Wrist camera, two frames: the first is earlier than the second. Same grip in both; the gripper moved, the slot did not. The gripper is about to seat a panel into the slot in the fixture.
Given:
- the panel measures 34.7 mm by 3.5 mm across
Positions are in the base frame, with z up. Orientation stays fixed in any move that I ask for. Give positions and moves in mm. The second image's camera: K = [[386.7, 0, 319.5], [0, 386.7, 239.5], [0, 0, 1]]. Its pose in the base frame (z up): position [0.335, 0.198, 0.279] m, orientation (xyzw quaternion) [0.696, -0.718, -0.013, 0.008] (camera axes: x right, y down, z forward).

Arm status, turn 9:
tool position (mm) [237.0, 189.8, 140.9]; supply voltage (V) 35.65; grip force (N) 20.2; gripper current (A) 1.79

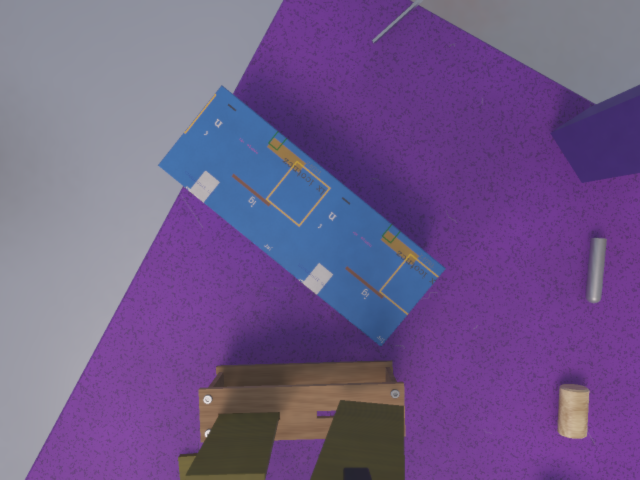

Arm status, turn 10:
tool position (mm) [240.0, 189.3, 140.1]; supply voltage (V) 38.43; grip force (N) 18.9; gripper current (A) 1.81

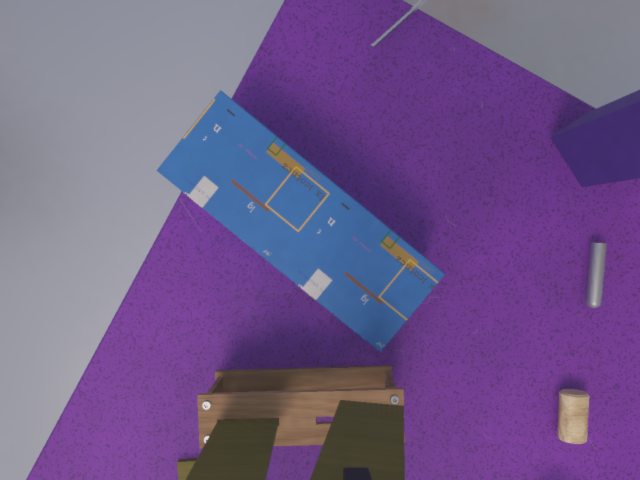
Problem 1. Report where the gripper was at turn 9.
[237.0, 189.8, 140.9]
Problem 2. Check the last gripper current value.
1.81 A
